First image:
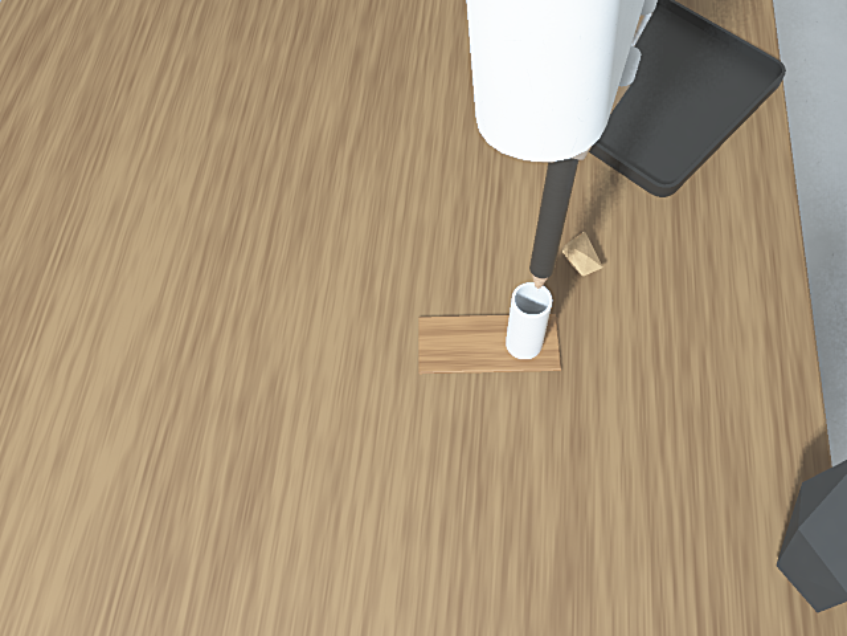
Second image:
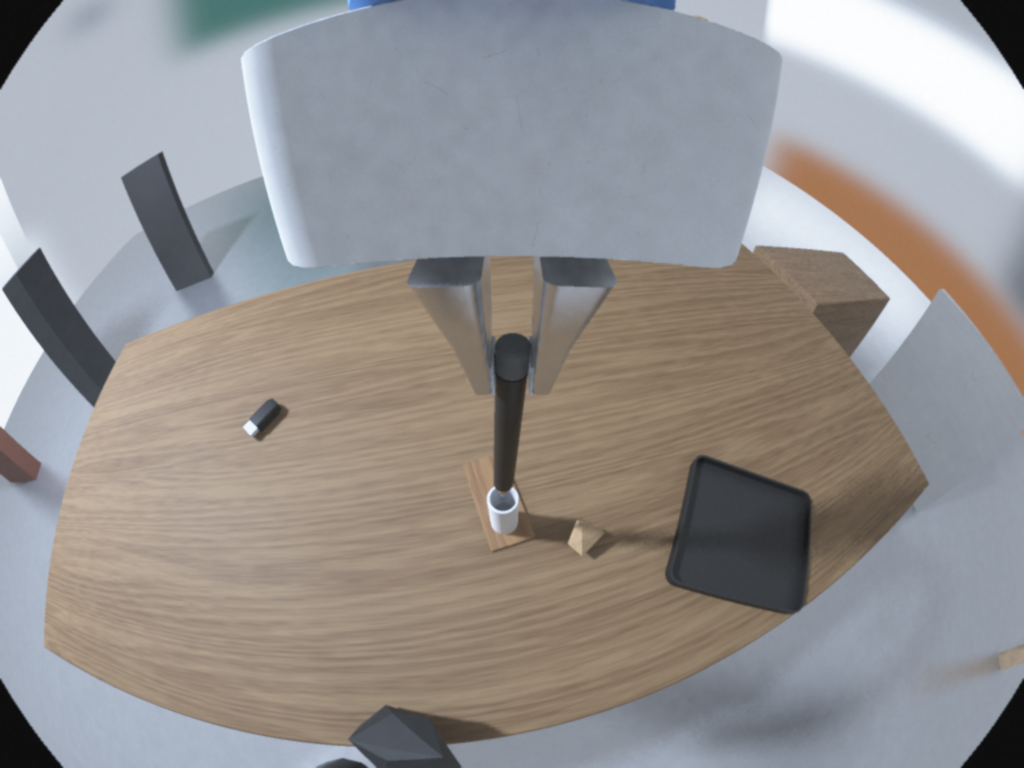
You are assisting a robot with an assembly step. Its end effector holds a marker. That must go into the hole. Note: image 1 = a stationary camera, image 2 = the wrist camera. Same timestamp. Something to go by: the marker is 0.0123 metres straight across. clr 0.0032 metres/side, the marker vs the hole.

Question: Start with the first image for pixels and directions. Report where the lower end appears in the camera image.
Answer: (537, 291)
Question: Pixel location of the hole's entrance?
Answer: (532, 299)
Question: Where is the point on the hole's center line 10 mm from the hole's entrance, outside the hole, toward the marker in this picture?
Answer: (533, 290)
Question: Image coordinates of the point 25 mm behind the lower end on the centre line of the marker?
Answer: (542, 264)
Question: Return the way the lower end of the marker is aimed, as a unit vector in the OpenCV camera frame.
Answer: [0.01, 0.50, 0.86]
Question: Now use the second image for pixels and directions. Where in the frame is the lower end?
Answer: (502, 495)
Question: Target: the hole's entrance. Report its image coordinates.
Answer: (503, 498)
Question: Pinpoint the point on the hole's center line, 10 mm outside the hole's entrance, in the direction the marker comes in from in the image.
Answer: (502, 493)
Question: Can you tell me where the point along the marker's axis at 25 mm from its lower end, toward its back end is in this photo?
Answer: (503, 480)
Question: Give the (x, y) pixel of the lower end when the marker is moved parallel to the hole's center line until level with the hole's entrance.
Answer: (502, 501)
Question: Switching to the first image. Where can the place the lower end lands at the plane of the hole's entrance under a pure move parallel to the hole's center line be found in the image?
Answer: (535, 300)
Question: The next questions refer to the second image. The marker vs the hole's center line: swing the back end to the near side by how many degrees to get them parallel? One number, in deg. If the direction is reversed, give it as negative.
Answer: 0
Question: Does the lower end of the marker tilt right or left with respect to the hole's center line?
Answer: Left
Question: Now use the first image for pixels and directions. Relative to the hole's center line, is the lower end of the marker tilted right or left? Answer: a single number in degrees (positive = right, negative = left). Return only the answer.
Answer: 0
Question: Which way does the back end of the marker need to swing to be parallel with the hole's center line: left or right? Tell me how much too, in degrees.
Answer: 0°
